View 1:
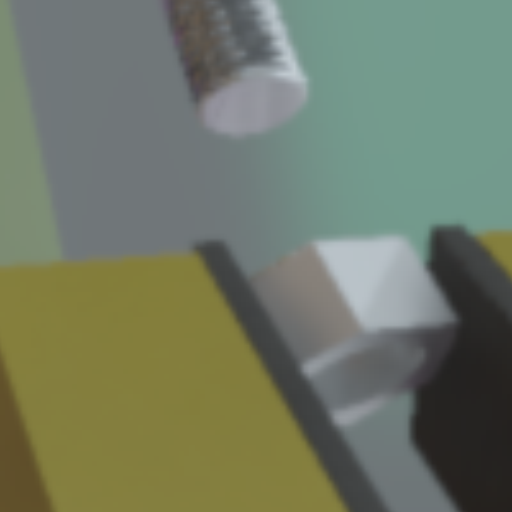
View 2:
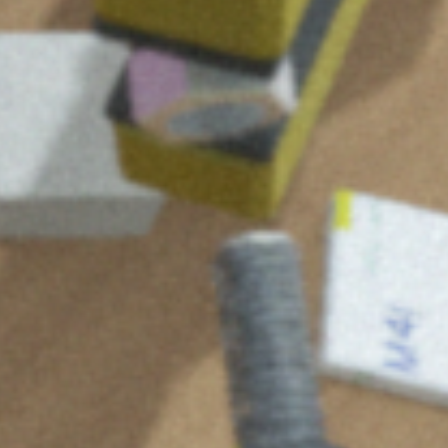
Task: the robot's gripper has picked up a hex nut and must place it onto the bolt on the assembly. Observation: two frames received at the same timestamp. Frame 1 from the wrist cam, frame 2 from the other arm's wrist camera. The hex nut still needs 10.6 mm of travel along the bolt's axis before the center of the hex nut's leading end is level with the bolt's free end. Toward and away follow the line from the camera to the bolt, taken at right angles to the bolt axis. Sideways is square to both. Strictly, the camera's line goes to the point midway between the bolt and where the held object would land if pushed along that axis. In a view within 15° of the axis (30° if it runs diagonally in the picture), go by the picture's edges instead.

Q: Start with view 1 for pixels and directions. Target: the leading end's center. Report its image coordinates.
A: [305, 289]

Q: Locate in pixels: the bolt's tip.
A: [253, 105]

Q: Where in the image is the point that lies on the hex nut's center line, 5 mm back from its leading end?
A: [355, 377]

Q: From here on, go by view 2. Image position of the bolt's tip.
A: [253, 251]

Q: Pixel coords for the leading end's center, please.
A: [215, 119]

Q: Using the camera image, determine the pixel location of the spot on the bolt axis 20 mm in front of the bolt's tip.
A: [217, 5]

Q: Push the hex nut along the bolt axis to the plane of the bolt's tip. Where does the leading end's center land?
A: [234, 253]

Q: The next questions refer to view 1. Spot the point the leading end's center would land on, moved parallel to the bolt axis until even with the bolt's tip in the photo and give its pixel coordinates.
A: [248, 118]

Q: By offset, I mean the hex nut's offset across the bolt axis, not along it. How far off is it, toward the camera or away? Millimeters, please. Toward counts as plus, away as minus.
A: -1 mm

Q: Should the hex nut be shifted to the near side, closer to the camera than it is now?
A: Yes

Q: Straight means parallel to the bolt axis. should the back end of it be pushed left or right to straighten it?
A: left
